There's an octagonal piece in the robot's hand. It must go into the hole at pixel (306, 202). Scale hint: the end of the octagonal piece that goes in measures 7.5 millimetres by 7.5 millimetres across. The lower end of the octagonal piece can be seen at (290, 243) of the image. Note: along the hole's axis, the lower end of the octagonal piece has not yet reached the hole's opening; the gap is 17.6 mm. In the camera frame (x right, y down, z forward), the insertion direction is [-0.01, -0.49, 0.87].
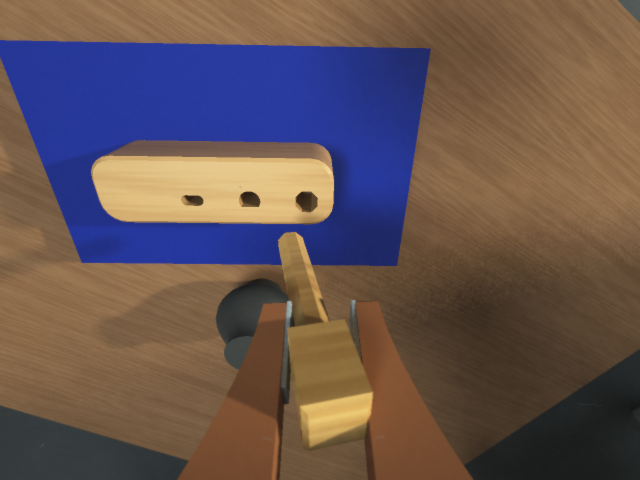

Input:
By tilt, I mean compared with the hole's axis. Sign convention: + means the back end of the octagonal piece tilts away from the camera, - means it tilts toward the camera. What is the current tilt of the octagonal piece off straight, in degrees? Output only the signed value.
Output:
-2

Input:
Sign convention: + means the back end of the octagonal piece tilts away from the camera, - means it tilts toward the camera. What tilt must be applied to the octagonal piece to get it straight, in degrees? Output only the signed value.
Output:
+2

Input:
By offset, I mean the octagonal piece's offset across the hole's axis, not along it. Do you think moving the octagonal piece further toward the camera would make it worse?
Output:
No

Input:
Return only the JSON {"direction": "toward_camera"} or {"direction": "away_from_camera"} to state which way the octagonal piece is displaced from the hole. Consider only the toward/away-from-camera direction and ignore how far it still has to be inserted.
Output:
{"direction": "away_from_camera"}

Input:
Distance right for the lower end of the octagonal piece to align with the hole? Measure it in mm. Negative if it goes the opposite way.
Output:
3.7

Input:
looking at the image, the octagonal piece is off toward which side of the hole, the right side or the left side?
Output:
the left side
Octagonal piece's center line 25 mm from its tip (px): (303, 292)
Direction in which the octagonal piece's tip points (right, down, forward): [-0.20, -0.48, 0.86]
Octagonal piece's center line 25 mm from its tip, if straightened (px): (283, 294)
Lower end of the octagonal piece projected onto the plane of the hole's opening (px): (294, 218)
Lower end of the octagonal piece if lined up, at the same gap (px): (304, 225)
